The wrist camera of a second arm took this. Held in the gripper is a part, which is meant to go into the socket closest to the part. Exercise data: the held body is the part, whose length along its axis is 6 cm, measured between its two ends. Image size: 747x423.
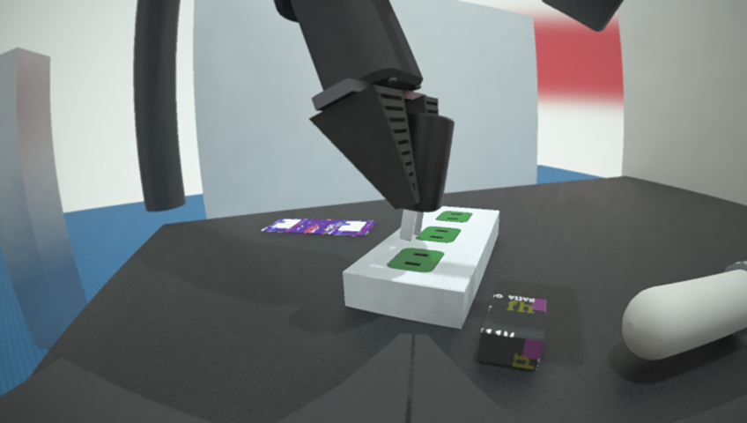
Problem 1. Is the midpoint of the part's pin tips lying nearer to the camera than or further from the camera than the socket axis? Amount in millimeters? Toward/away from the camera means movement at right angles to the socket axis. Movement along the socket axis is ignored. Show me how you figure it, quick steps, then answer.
Tip at [410, 237], socket at [416, 259]
Gap along the axis ≈ 12.5 mm
Pushed straight in, it lands at [410, 260]
Its miss has a component of 1.3 px nearer to the camera
Scale that way ≈ 0.76 px/mm
Offset = 1.3 / 0.76 = 1.7 mm
=> 1.7 mm nearer

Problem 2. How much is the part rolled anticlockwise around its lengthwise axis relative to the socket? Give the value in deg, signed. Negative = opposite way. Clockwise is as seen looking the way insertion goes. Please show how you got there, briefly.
Across its tip, its midline runs from [404, 235] to [416, 238]
Matched to the socket, that would run from [404, 235] to [416, 238]
So it's rolled about 0°
=> 0

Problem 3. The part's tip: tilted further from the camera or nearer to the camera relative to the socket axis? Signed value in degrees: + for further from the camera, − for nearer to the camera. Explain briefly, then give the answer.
If it were straight, the part would be seen about 71° from end-on
It's seen about 74° from end-on
Its rear end leans 74 - 71 = 3° further from the camera, so its tip points nearer to the camera
=> -3

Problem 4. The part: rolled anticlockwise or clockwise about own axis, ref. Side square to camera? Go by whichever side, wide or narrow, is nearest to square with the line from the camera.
Clockwise

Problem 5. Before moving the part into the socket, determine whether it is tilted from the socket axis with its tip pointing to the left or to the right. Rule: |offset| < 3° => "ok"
Left

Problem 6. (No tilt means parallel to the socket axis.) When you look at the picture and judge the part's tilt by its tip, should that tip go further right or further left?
The tip should go further right.
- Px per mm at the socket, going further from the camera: 0.8
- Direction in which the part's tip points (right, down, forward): [-0.13, 0.97, 0.22]
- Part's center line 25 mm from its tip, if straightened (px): [409, 187]
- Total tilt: 10°
